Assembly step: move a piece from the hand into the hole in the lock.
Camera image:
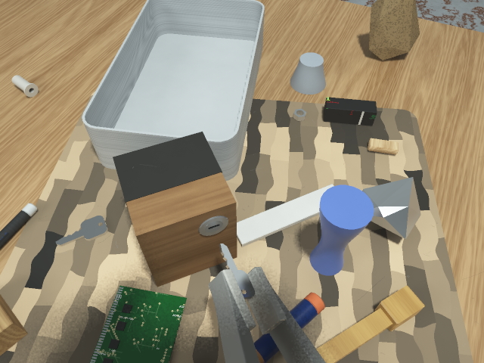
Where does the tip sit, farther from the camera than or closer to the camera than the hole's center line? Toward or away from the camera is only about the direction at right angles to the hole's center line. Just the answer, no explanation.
Farther

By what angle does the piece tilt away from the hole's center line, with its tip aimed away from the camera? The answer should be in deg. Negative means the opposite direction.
-2

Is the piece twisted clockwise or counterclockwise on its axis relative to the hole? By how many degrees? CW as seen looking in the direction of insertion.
Can't tell exactly from this view: probably between 45 degrees clockwise and 3 degrees clockwise. A closer look or another angle would help.

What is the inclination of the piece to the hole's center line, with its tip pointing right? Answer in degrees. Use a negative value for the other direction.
-1

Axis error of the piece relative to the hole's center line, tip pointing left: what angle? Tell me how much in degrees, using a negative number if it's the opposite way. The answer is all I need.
1
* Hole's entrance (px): (214, 226)
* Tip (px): (220, 244)
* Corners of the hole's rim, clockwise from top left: (208, 227), (219, 223), (219, 225), (208, 229)
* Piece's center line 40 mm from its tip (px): (241, 291)
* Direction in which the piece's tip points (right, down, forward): [-0.40, -0.75, 0.53]
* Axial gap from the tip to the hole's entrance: 9 mm
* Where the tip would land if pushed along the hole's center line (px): (216, 234)
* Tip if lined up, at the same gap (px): (218, 236)
